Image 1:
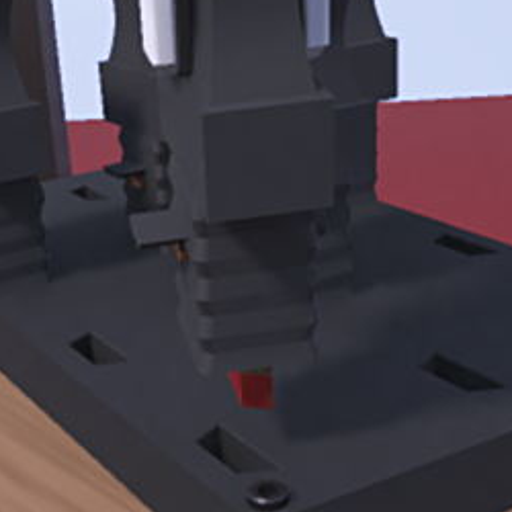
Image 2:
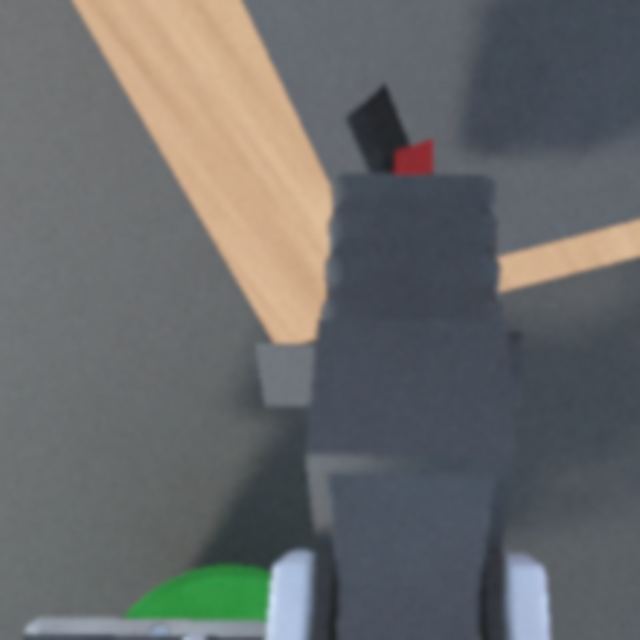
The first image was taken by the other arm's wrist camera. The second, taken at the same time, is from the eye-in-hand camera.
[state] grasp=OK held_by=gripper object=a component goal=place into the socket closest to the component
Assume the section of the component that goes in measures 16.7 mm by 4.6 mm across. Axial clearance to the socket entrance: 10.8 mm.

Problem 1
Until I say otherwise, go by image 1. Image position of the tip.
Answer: (247, 386)

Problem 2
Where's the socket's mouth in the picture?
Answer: (232, 450)

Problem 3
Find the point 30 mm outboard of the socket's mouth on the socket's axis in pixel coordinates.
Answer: (222, 286)

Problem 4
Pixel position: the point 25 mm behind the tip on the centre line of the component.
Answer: (242, 252)

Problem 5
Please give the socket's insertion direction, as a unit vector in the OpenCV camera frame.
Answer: [0.08, 0.90, 0.42]

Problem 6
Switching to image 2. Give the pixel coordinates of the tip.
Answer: (413, 186)

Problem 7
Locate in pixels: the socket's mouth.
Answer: (387, 152)

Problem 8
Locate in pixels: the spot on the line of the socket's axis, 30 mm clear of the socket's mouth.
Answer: (383, 294)

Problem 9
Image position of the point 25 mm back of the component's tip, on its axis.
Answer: (411, 333)

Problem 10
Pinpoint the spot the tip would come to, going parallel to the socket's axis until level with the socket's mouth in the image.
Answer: (413, 140)

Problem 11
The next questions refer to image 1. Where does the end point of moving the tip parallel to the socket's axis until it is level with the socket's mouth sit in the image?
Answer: (250, 442)

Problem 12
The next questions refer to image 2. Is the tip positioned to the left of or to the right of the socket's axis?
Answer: Right

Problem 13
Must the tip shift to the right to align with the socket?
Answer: No

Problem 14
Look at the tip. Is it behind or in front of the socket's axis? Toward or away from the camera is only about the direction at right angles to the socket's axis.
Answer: In front

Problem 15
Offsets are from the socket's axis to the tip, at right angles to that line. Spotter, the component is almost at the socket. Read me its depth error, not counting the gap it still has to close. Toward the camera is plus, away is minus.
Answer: +2.0 mm

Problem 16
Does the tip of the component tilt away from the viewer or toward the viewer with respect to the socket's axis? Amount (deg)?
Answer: Toward, 7°

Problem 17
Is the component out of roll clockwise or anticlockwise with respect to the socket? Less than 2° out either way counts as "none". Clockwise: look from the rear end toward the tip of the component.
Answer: Clockwise

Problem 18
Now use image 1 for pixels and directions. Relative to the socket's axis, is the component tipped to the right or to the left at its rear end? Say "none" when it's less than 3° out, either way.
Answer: none
